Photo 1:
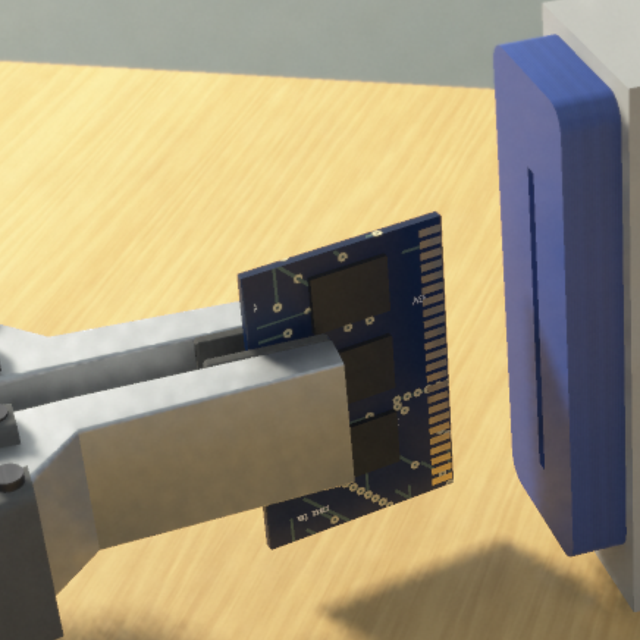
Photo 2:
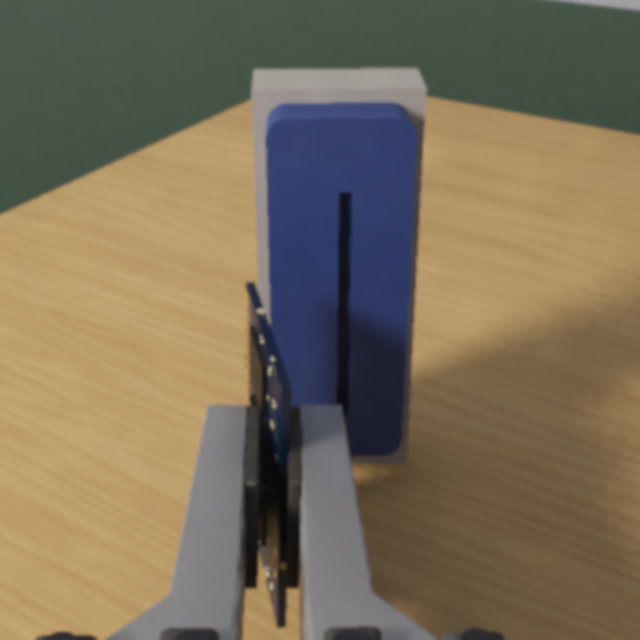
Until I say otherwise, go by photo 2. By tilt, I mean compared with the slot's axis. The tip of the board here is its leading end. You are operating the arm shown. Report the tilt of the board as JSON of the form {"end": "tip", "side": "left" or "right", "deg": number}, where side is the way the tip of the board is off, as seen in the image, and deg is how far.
{"end": "tip", "side": "left", "deg": 11}
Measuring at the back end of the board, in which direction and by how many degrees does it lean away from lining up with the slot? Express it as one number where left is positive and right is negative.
-11°
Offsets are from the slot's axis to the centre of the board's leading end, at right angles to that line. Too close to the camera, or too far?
Too far.
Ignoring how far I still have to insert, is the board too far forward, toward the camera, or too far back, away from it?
It's too far back.
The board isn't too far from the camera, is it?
Yes, it is.
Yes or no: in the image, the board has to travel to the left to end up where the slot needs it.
No
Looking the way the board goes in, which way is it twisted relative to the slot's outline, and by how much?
Clockwise, 2°
